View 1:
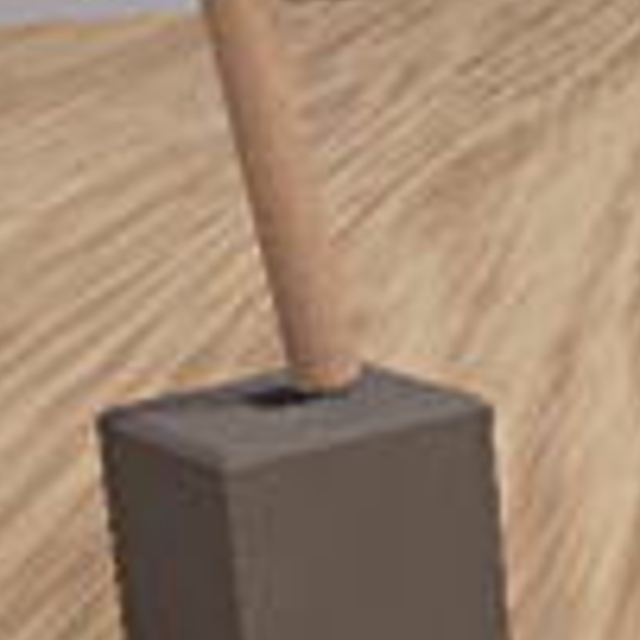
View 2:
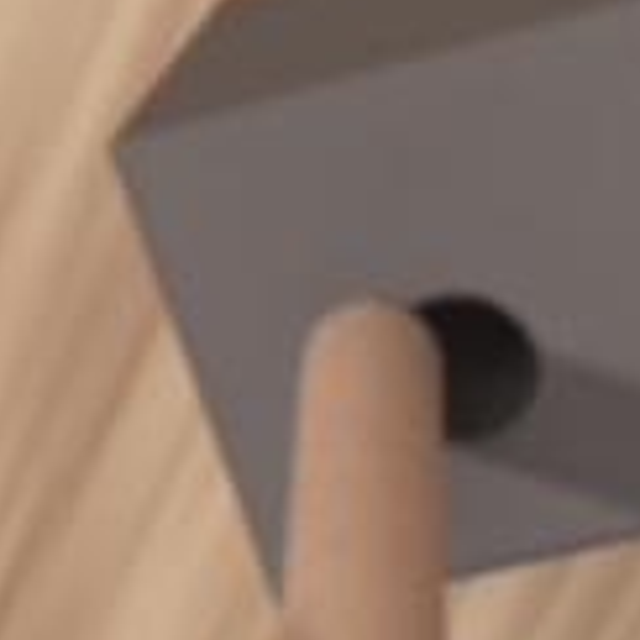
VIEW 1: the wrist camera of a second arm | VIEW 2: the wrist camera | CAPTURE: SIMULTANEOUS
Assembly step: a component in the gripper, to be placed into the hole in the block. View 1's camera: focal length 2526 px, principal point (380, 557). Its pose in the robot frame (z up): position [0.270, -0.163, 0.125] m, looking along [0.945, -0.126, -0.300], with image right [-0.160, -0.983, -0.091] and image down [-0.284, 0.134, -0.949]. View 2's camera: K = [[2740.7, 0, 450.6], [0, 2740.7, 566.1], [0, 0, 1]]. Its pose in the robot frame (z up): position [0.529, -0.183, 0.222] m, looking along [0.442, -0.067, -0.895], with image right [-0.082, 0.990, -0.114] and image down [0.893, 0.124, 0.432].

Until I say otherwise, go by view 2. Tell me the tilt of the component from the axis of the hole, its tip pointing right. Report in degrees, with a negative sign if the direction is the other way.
-7
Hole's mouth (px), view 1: (283, 396)
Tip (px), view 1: (327, 379)
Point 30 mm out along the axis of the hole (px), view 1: (260, 175)
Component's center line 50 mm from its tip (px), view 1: (240, 13)
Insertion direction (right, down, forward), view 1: [0.09, 0.95, 0.30]
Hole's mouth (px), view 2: (460, 371)
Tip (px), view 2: (371, 366)
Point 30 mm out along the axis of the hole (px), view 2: (405, 554)
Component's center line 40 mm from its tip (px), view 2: (363, 630)
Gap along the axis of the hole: 2 mm
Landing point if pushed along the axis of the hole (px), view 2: (374, 357)
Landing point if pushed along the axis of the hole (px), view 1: (328, 391)
